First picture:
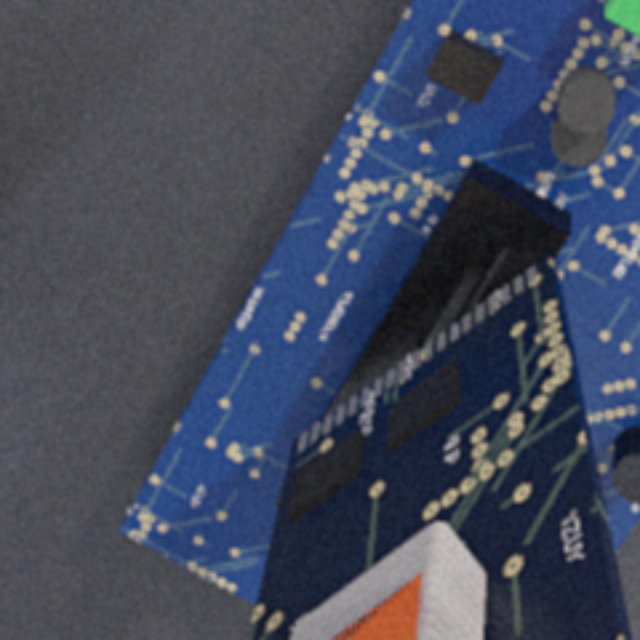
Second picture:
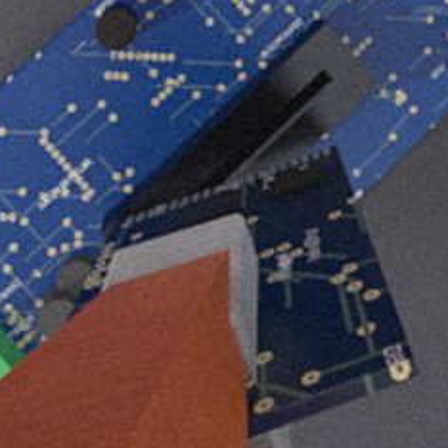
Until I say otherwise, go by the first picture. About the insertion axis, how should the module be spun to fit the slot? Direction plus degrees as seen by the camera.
CCW 23.2°

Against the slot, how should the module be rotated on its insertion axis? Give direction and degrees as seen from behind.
Anticlockwise 23.2°

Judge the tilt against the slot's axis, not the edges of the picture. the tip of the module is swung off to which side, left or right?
left

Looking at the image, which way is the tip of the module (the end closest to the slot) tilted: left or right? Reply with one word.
left

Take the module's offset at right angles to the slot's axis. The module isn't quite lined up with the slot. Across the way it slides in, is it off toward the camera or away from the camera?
toward

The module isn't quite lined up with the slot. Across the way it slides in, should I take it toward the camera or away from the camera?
away

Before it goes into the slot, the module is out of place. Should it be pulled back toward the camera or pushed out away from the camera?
Pushed out
